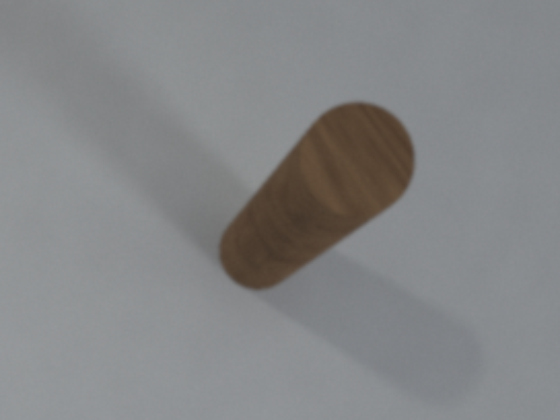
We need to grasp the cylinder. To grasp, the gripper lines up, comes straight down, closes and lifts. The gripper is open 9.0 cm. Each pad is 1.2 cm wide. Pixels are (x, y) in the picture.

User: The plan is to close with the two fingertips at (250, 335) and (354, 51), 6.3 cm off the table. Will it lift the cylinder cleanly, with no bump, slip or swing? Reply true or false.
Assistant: true
